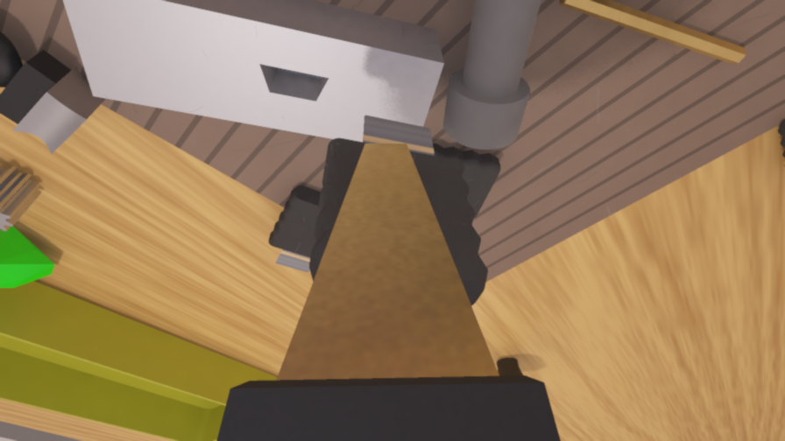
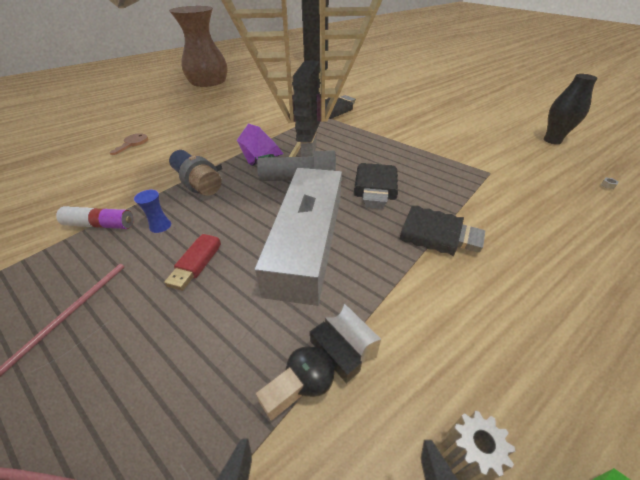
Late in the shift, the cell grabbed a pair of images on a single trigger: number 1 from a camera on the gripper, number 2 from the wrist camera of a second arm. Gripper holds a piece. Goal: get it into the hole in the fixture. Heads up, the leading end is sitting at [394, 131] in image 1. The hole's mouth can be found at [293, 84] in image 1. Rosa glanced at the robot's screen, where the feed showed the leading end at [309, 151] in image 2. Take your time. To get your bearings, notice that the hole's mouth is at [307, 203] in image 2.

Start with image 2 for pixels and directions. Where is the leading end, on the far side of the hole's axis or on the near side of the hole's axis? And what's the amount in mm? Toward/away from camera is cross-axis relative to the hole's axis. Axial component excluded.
far side, 31 mm
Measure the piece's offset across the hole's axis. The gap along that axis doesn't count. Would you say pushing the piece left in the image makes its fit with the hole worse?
No
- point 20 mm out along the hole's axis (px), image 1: [283, 118]
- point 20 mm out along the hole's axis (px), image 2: [306, 178]
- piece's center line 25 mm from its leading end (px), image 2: [308, 115]
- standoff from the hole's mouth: 22 mm
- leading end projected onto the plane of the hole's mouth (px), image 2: [310, 178]
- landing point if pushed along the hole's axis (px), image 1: [393, 92]
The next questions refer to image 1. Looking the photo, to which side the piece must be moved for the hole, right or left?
Left
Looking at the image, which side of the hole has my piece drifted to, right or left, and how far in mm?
Right, 31 mm
